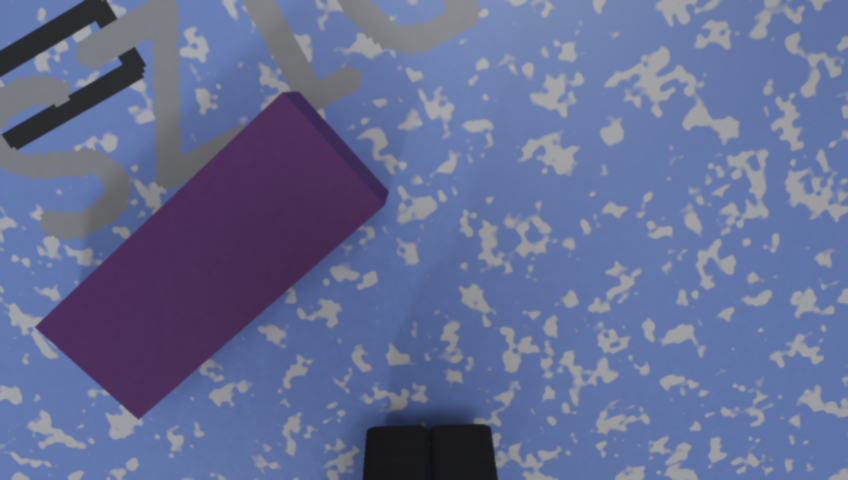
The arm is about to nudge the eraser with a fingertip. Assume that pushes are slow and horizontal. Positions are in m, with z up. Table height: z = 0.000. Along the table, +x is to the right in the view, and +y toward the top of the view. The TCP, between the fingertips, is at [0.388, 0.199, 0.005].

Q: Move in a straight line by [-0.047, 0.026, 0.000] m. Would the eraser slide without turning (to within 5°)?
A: No
